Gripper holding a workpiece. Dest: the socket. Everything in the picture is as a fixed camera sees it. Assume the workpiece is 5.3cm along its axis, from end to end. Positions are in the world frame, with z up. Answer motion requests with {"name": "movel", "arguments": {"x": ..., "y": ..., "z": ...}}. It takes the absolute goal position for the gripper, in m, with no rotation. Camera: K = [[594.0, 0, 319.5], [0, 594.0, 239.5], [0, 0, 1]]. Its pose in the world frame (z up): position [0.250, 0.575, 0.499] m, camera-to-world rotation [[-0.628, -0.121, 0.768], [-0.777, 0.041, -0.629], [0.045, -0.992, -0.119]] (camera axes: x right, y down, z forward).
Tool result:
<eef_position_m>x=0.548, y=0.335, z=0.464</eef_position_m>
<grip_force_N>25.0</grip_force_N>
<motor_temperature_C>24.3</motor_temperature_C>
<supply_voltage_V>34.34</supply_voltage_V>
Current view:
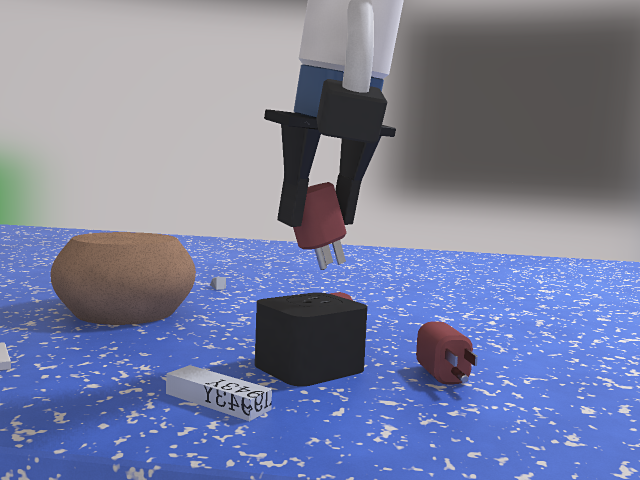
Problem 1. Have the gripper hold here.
{"name": "movel", "arguments": {"x": 0.548, "y": 0.335, "z": 0.464}}
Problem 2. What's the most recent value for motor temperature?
24.3 C
